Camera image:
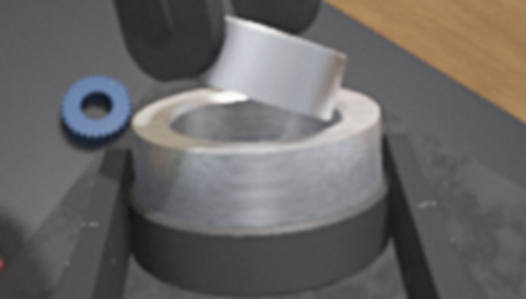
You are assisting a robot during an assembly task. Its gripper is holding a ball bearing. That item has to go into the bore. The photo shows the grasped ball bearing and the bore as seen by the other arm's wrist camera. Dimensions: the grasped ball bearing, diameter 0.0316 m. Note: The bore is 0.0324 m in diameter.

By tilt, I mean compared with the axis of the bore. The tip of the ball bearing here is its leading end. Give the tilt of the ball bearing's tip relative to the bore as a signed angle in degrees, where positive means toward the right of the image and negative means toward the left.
-20°

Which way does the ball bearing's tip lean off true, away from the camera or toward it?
Toward

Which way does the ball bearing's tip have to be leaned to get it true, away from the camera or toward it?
Away

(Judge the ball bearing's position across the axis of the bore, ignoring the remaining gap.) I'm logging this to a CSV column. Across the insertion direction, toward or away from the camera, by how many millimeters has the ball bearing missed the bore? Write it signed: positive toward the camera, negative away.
9

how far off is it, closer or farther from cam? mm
closer, 9 mm

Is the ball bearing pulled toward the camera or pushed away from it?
pulled

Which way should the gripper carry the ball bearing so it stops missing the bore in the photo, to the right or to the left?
It should carry it to the right.
